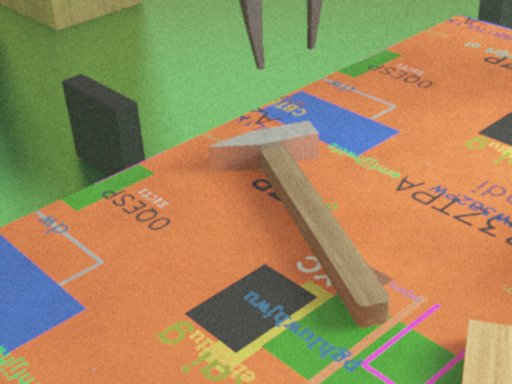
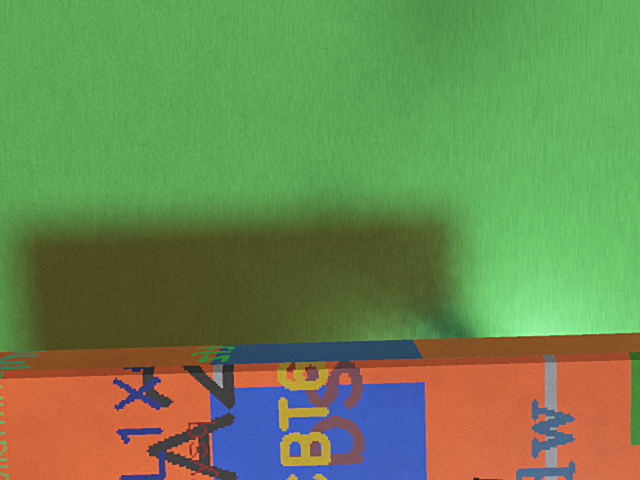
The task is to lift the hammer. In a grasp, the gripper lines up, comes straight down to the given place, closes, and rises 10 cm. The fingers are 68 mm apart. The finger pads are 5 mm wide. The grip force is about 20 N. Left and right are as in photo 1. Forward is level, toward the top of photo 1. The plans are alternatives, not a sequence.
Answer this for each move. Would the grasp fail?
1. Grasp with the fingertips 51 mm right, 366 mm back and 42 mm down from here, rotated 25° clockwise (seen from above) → Yes.
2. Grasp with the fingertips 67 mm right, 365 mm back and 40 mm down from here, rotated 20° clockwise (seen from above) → Yes.
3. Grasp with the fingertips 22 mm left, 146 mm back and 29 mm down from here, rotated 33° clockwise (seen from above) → Yes.
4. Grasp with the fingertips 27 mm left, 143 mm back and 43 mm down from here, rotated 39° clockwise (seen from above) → No.
